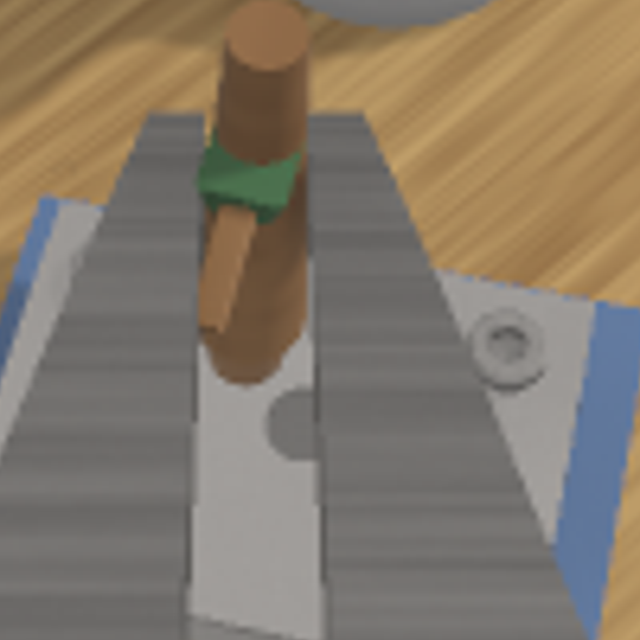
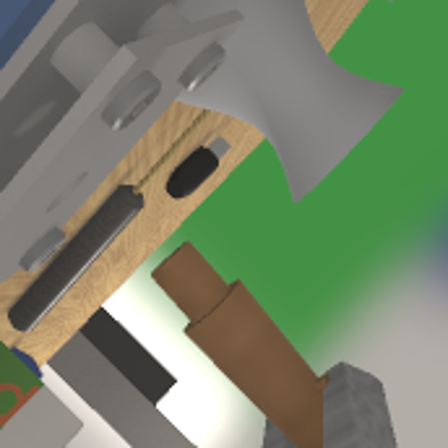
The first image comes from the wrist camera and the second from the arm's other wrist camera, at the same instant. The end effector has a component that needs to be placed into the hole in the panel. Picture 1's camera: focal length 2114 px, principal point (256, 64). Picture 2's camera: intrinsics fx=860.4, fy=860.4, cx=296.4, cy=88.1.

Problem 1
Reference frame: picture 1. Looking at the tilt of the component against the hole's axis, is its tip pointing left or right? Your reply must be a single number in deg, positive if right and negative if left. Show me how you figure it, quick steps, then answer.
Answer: Tip at (245, 352)
30 mm back along its center line: (261, 115)
If it were straight, that would be at (207, 114)
The difference has a component of 54.1 px right
At about 18.53 px/mm, that's 54.1 / 18.53 = 2.9 mm
Its rear end leans asin(2.9 / 30) = 6° that way, so its tip points left
Final answer: -6
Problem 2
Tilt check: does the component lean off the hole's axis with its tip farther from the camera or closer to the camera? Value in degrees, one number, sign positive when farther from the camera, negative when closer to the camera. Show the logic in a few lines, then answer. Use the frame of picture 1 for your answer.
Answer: If it were straight, the component would be seen about 25° from end-on
It's seen about 25° from end-on
Its rear end leans 25 - 25 = 0°
Final answer: 0
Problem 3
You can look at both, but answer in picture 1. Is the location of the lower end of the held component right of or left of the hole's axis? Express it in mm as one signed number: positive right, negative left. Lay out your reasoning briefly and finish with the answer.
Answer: Tip at (245, 352), hole at (304, 424)
Gap along the axis ≈ 12.1 mm
Pushed straight in, it lands at (257, 425)
Its miss has a component of 46.9 px left
Scale that way ≈ 14.16 px/mm
Offset = 46.9 / 14.16 = 3.3 mm
Final answer: -3.3
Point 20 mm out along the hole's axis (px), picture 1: (289, 296)
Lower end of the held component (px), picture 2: (169, 257)
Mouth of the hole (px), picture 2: (67, 191)
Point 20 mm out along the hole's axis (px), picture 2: (209, 330)
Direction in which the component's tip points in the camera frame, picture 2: [-0.66, -0.75, -0.01]
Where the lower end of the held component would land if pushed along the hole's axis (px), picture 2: (81, 172)
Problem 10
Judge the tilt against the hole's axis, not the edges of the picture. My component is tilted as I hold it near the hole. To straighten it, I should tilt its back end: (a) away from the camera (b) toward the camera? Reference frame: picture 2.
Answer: b
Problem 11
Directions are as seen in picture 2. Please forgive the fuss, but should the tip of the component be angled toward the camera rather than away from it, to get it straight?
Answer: No
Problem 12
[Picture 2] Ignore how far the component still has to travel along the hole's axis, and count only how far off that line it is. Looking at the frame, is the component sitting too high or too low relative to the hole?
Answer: Too high
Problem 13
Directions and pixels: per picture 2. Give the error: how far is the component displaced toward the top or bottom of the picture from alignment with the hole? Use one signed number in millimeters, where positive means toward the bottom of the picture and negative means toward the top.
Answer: -2.3 mm
